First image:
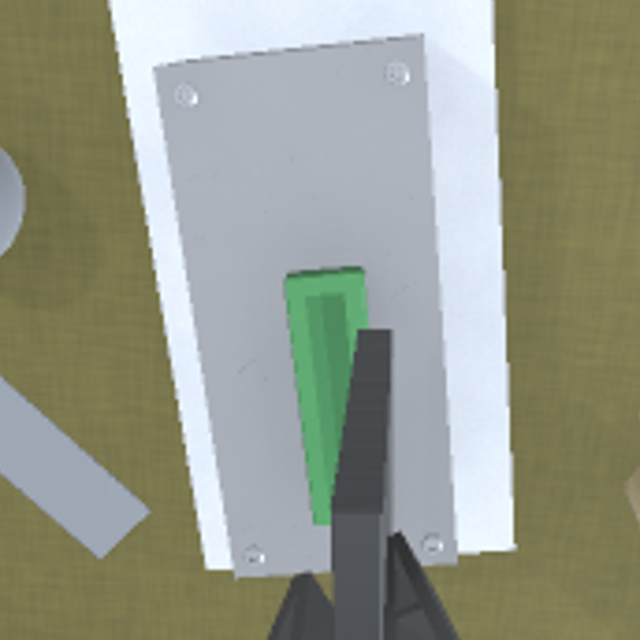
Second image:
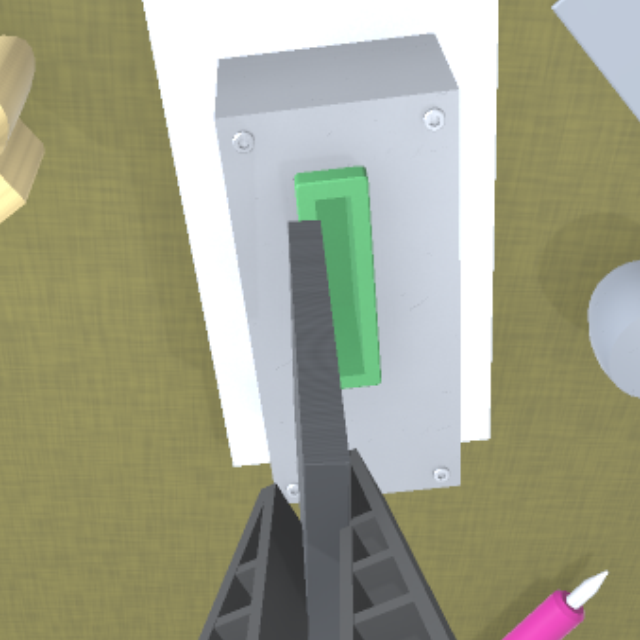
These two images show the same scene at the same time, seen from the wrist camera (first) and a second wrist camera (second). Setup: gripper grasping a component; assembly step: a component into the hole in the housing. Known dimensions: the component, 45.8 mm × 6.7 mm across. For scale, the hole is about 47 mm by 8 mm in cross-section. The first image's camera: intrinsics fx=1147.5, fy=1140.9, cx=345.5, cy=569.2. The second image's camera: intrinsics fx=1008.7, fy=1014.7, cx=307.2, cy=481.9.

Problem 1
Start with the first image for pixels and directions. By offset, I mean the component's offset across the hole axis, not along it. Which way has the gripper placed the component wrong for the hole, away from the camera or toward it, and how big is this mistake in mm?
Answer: Away from the camera, 1.2 mm.
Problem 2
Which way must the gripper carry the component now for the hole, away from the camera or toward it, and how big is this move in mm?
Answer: Toward the camera, 1.2 mm.
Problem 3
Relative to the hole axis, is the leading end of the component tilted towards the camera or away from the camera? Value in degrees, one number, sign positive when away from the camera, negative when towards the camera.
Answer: -2
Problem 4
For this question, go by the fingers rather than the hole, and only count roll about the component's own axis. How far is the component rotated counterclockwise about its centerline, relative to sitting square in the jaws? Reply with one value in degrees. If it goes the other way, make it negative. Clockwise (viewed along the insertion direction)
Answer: -26
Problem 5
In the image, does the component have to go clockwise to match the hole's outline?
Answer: No.
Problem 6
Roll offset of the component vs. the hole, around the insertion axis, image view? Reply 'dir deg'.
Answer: cw 5
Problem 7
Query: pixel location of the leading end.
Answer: (376, 440)
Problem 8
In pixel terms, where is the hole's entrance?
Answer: (336, 405)
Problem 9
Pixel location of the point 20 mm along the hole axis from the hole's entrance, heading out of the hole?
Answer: (330, 437)
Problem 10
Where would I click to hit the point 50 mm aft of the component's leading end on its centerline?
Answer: (367, 555)
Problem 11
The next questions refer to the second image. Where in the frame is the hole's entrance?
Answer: (341, 292)
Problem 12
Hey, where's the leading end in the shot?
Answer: (306, 318)
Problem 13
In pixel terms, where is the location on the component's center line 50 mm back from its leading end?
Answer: (317, 456)
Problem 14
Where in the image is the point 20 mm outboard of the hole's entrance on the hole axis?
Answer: (347, 339)
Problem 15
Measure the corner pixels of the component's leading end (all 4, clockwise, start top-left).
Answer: (287, 220), (320, 219), (322, 404), (294, 405)
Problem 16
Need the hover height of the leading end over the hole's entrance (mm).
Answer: 14.8 mm
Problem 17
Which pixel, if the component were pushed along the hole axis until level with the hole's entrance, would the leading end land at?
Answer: (303, 284)
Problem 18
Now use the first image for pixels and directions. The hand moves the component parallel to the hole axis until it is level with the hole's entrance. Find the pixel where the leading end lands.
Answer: (378, 417)
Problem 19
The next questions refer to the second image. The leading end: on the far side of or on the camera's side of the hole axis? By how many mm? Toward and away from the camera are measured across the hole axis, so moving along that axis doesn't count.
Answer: Camera's side, 3.3 mm
